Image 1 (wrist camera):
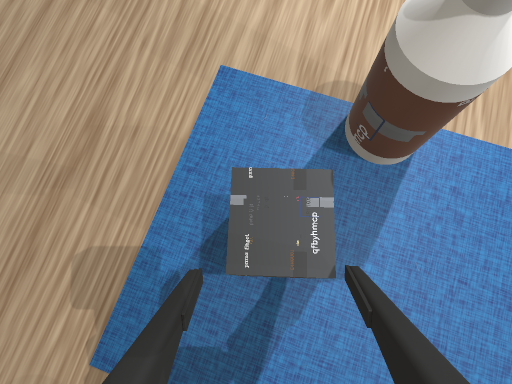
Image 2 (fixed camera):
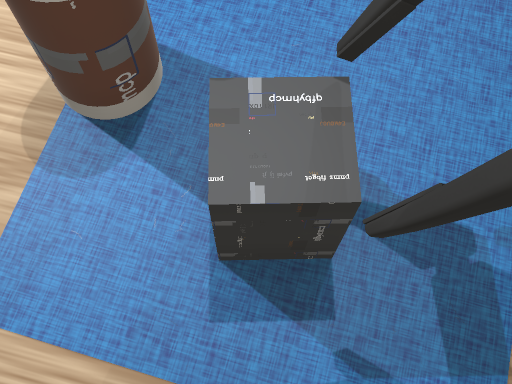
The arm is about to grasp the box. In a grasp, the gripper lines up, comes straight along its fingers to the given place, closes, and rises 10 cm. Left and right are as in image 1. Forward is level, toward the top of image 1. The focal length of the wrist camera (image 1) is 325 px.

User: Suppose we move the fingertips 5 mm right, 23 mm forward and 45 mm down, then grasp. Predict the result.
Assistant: It's held firmly, and lifts cleanly.

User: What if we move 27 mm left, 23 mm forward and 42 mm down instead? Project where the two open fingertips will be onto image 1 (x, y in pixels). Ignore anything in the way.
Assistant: (176, 240) and (286, 237)

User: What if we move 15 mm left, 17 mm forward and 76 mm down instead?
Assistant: (203, 253) and (300, 250)

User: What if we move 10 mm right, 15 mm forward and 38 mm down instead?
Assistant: (230, 251) and (344, 249)

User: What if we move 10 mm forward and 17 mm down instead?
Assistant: (209, 257) and (336, 254)

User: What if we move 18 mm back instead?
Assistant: (201, 310) and (347, 308)

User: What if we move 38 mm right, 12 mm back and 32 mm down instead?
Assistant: (274, 296) and (397, 294)

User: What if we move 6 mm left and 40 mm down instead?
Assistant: (205, 275) and (319, 273)

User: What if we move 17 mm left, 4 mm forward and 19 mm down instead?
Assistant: (181, 268) and (307, 265)
